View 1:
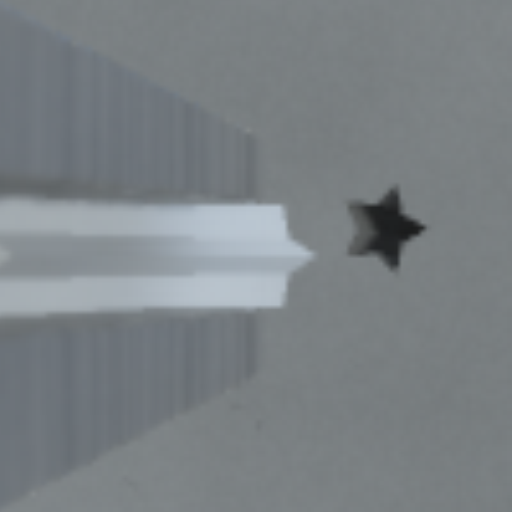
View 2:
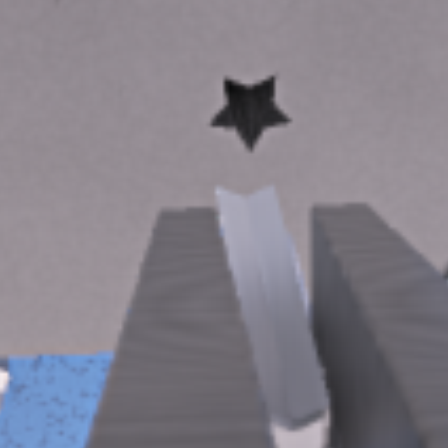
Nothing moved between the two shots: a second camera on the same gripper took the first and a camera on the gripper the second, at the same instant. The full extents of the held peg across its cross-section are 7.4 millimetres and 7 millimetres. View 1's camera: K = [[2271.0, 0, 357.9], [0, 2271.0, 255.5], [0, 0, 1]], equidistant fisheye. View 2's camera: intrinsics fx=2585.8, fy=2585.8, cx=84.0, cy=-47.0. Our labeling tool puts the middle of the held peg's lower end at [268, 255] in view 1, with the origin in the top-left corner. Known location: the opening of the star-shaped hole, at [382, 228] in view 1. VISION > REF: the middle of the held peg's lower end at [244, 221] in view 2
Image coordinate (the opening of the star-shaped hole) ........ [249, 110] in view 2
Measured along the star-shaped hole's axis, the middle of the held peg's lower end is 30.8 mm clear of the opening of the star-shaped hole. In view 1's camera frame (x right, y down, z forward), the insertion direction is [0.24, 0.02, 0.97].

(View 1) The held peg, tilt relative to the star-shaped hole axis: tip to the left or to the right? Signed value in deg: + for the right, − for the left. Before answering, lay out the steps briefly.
Tip at [268, 255]
30 mm back along its center line: [95, 255]
If it were straight, that would be at [129, 245]
The difference has a component of 33.8 px to the left
At about 15.44 px/mm, that's 33.8 / 15.44 = 2.2 mm
Its tail end leans asin(2.2 / 30) = 4° that way, so its tip points to the right
Answer: 4
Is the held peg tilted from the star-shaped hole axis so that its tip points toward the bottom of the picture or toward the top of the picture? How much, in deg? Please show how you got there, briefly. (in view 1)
Tip at [268, 255]
30 mm back along its center line: [95, 255]
If it were straight, that would be at [129, 245]
The difference has a component of 9.8 px toward the bottom of the picture
At about 16.5 px/mm, that's 9.8 / 16.5 = 0.6 mm
Its tail end leans asin(0.6 / 30) = 1° that way, so its tip points toward the top of the picture
Answer: 1° up
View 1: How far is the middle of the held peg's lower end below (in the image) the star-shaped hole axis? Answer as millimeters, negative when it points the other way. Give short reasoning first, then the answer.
Tip at [268, 255], star-shaped hole at [382, 228]
Gap along the axis ≈ 30.8 mm
Pushed straight in, it lands at [369, 263]
Its miss has a component of 34.2 px toward the bottom of the picture
Scale that way ≈ 11.61 px/mm
Offset = 34.2 / 11.61 = 2.9 mm
Answer: 2.9
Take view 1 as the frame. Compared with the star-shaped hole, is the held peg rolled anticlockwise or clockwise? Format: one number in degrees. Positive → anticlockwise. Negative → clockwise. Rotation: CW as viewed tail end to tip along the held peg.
0
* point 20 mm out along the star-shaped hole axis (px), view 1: [321, 220]
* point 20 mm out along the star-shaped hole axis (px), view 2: [269, 186]
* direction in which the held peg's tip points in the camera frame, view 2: [0.00, -0.19, 0.98]
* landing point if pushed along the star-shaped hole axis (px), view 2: [217, 99]
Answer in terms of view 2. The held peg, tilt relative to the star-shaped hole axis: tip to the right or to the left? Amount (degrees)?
0°
